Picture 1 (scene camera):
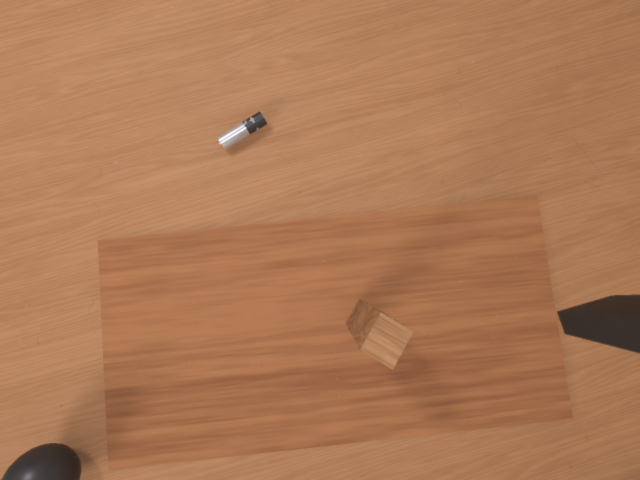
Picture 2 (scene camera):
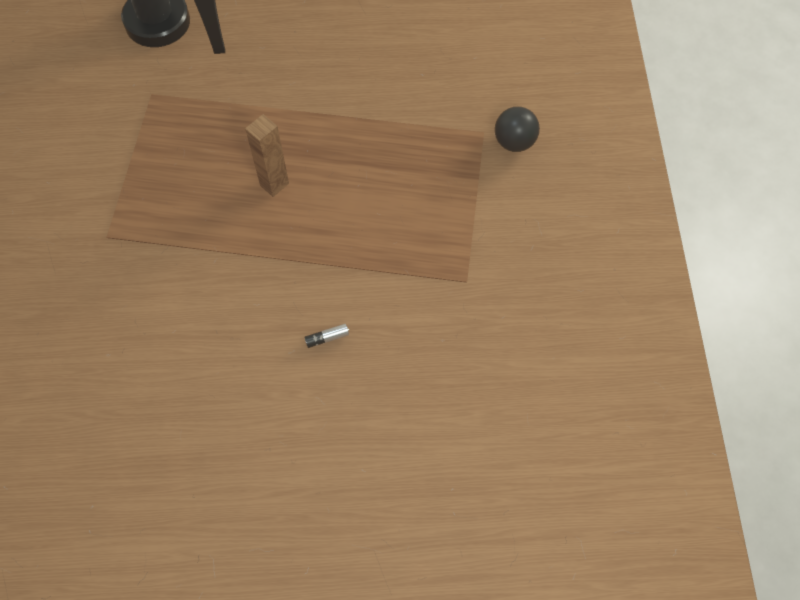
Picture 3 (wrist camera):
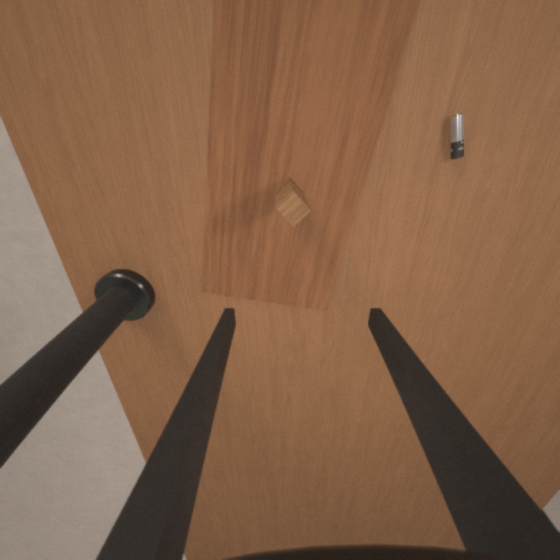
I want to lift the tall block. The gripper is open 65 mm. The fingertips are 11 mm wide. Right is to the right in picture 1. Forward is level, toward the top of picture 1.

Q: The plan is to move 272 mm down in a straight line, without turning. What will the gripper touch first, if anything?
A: The tall block
